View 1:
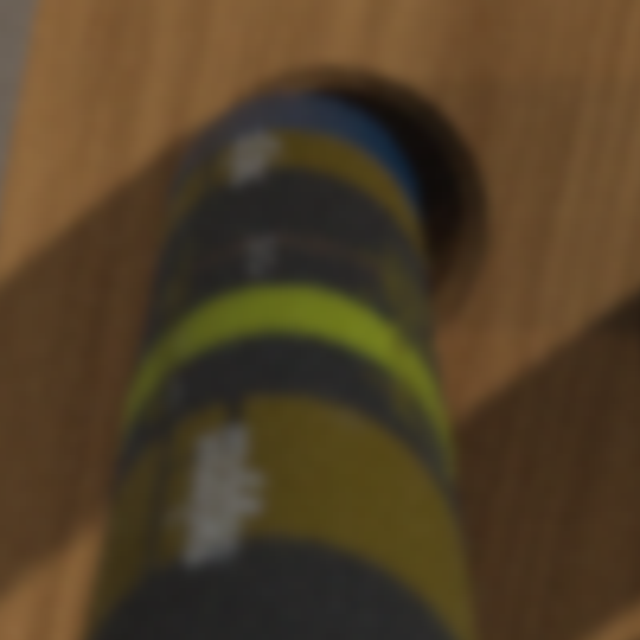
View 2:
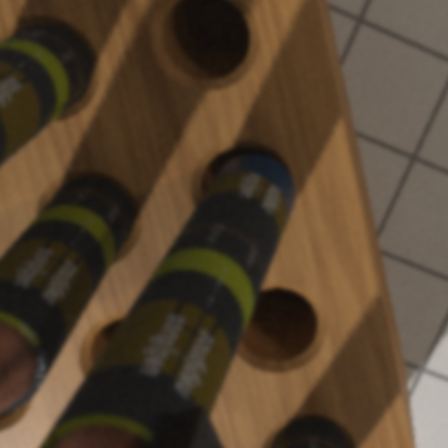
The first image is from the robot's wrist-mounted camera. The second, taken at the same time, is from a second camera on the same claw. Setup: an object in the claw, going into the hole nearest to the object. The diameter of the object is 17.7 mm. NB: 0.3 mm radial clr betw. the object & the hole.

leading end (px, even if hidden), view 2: x=255, y=192
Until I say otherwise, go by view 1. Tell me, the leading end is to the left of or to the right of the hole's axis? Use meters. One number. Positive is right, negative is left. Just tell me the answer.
-0.0028
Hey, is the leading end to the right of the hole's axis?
no
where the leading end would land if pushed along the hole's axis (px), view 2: x=256, y=188
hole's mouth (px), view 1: x=334, y=217
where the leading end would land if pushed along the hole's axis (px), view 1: x=296, y=203
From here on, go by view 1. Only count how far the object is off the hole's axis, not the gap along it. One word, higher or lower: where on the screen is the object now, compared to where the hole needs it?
higher
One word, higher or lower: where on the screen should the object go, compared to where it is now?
lower
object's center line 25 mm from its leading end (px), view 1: x=290, y=304
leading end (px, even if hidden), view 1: x=292, y=211
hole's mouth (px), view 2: x=242, y=189
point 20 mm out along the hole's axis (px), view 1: x=306, y=289
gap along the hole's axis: 0.0026 m
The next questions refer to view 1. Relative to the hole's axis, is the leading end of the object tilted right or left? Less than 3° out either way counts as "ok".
left
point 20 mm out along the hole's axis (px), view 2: x=233, y=218
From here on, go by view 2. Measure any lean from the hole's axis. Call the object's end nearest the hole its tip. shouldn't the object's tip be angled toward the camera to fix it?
no
